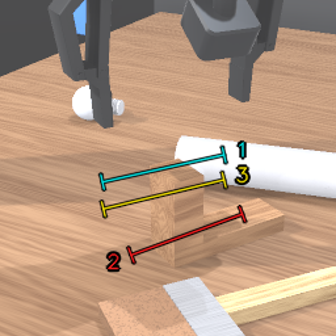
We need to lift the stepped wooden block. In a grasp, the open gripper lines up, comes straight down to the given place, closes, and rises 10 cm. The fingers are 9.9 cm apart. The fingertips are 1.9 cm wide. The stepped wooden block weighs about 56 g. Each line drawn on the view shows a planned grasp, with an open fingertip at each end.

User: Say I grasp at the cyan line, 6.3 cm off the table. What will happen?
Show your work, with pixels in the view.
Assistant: Open fingertips: (102, 182) and (224, 154)
Way in: clear.
The fingers overlap it by 0.6 cm from their tips.
Width at the pads: 2.4 cm
Once gripped, the pads press on it head-on.
Weight: about 56 g
Center of mass: (199, 218), 2.4 cm horizontally from the middle of where it's gripped
The pads can hold that.
Answer: It's held firmly, and lifts cleanly.
